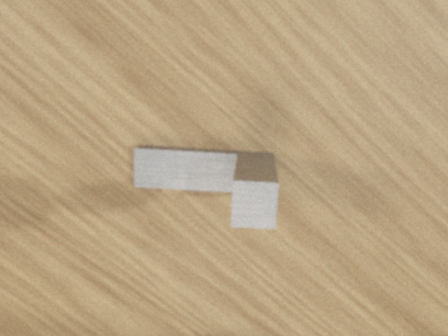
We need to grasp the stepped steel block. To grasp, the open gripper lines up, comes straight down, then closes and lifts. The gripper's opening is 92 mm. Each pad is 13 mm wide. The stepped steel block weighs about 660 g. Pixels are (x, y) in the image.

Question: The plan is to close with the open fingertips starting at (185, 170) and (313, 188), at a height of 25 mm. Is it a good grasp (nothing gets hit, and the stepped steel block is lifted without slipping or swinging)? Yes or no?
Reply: Yes
